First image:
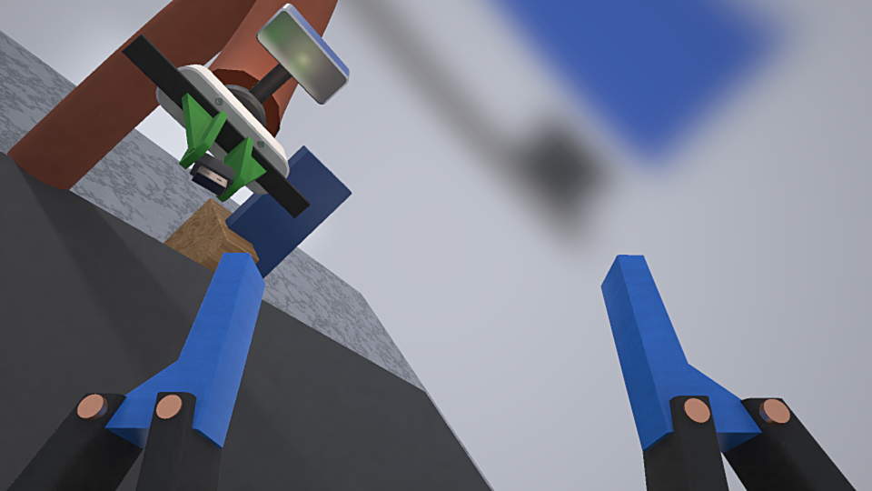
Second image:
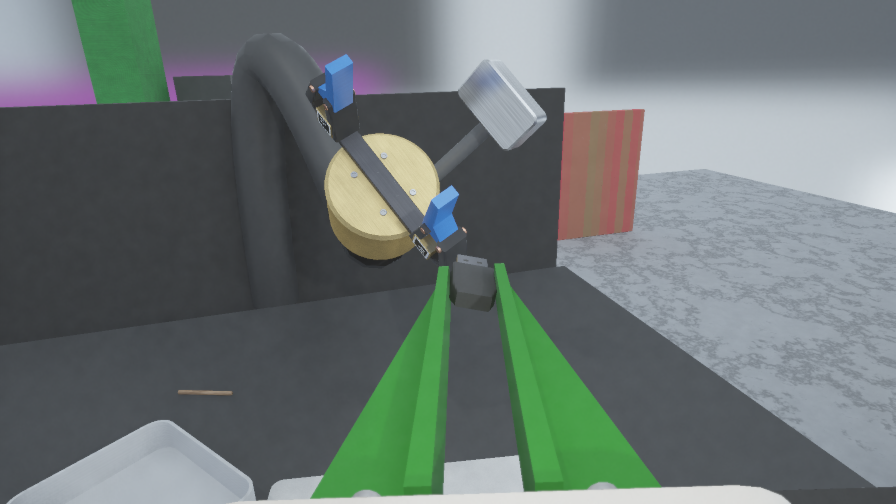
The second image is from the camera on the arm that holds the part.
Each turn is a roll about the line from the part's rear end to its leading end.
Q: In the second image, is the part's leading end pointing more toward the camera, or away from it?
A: away

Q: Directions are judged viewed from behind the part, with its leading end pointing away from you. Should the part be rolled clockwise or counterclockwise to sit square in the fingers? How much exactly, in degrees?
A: counterclockwise, 14°
